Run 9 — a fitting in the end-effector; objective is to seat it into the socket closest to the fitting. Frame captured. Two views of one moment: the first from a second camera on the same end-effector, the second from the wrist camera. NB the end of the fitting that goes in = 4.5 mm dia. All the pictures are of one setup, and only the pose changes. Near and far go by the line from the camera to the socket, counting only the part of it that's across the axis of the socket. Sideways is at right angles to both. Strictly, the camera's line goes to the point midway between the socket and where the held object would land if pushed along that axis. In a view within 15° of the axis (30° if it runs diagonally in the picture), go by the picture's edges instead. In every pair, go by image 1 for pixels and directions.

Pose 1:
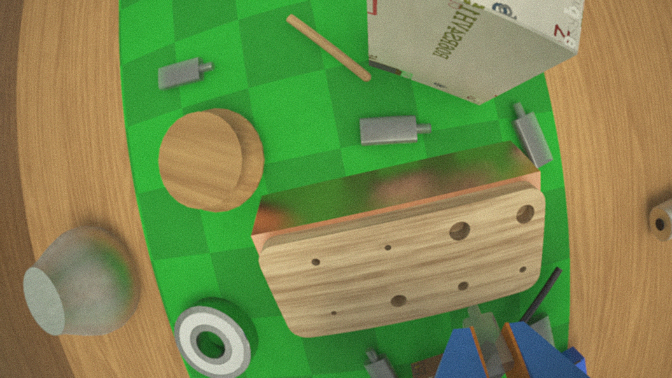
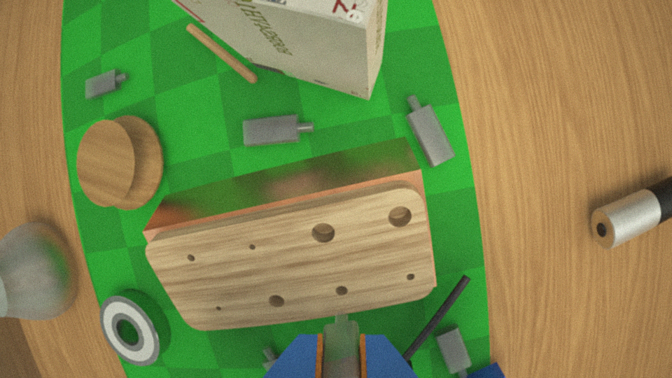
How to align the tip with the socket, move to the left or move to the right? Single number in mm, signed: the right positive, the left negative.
0
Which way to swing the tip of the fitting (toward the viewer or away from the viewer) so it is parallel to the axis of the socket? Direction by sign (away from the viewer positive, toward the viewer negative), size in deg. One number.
0
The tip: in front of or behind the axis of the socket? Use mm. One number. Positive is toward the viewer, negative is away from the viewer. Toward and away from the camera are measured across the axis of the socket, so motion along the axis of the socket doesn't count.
0
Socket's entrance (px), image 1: [463, 286]

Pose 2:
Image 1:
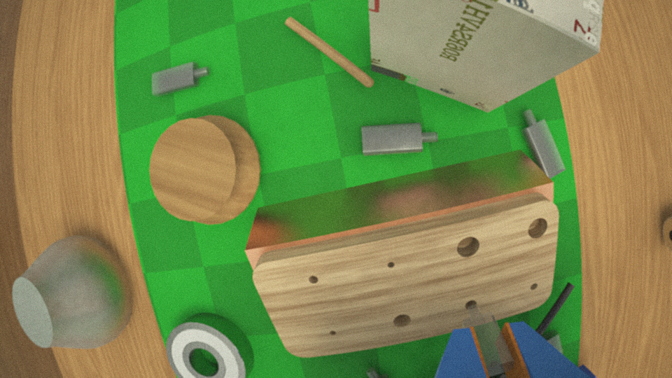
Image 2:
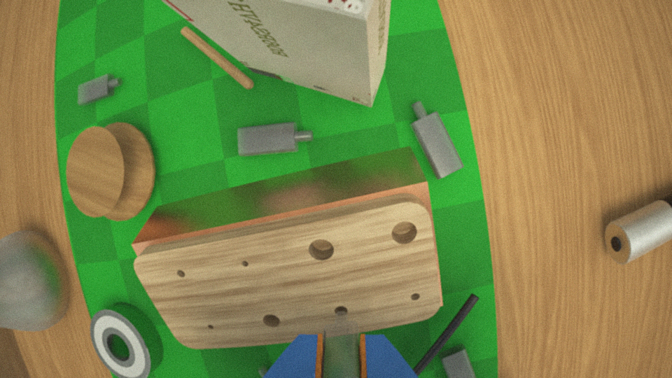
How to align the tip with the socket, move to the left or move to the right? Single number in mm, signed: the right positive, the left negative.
0
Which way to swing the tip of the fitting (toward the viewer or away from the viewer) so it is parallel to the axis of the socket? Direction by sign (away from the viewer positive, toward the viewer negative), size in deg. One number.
2
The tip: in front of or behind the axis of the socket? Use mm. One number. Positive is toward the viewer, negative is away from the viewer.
0
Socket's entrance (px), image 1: [470, 304]

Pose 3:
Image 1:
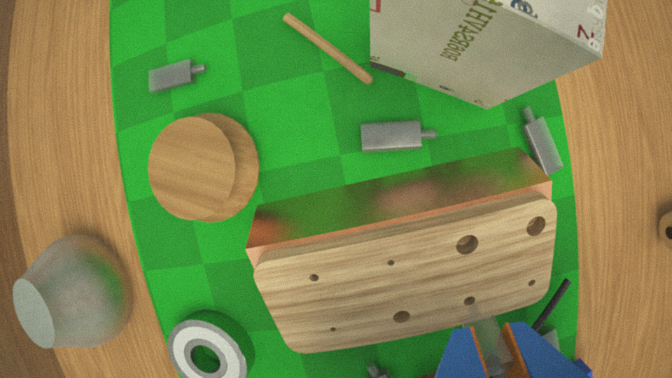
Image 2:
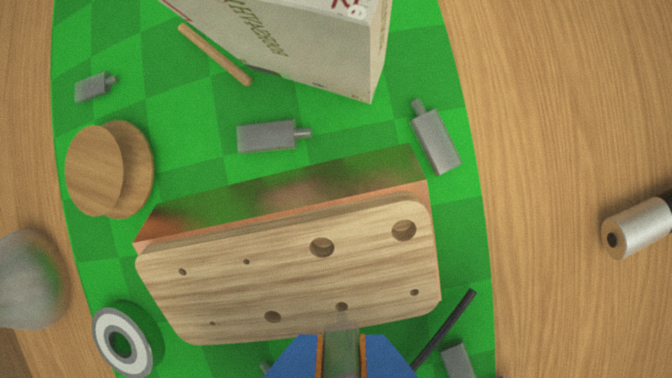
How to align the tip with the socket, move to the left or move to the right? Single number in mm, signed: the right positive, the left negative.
0
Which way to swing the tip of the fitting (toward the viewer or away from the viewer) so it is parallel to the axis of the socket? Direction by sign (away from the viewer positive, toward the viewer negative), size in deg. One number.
0
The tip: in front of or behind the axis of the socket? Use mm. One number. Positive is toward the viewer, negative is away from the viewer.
0
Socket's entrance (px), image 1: [469, 301]

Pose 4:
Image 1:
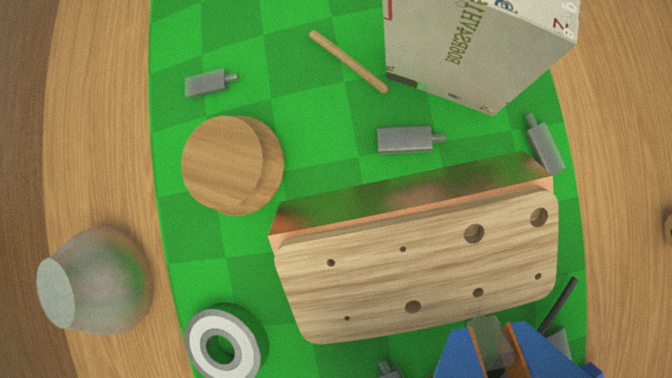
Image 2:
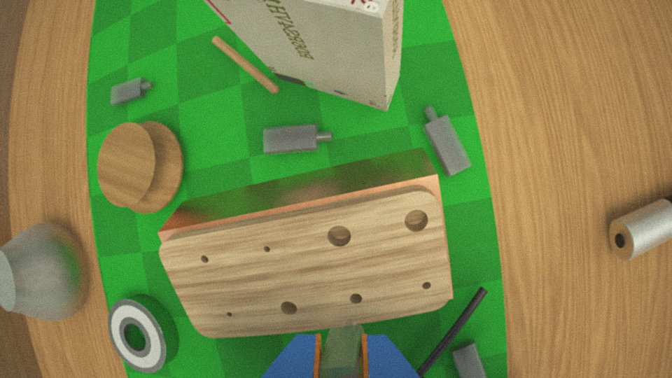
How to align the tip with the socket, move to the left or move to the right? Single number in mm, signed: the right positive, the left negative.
4
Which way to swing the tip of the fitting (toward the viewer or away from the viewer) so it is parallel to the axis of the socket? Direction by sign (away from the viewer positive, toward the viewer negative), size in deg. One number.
-9
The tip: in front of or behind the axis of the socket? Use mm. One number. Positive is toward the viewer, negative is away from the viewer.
-3
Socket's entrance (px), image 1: [478, 292]

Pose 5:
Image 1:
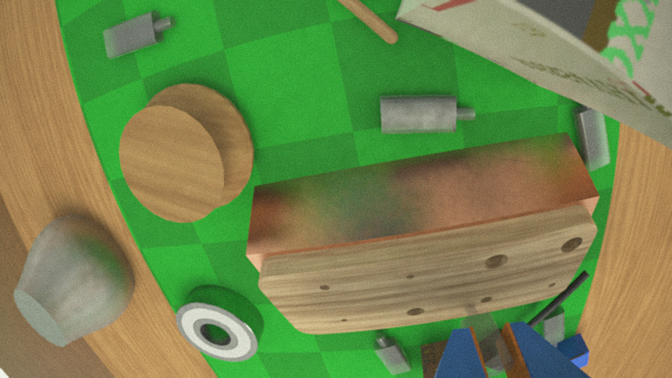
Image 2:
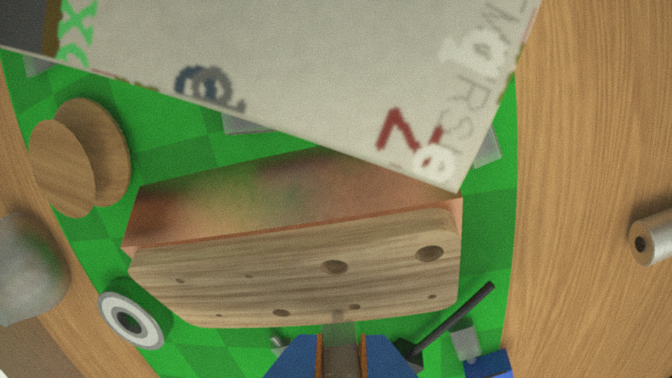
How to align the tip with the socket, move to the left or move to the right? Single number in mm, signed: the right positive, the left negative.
7
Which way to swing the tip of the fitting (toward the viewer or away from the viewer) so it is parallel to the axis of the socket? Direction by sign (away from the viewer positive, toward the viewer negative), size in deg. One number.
-16
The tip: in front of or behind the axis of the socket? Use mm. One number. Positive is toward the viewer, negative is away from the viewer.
-2
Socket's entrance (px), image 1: [486, 299]
